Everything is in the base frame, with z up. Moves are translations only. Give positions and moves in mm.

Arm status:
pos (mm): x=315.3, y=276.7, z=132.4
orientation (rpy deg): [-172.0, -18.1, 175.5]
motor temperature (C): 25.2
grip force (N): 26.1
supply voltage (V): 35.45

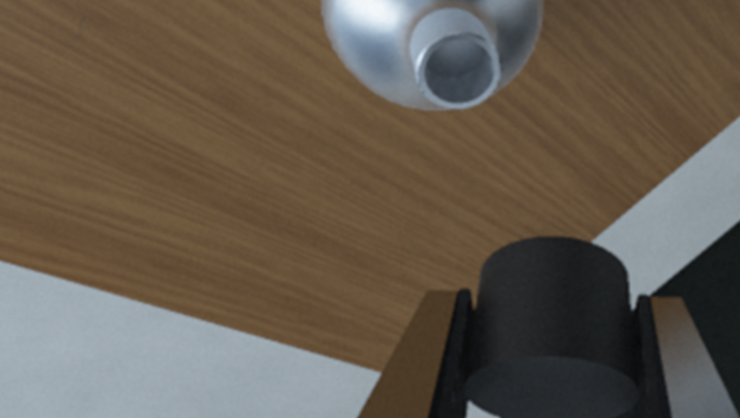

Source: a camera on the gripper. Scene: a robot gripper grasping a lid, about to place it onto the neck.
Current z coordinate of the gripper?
132.4

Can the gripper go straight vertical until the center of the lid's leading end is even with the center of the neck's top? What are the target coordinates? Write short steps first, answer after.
Now at x=315.3, y=276.7, z=132.4
Move by x=0.0, y=0.0, z=-45.5
x: 315.3 + 0.0 = 315.3
y: 276.7 + 0.0 = 276.7
z: 132.4 - 45.5 = 86.9
So: x=315.3, y=276.7, z=86.9
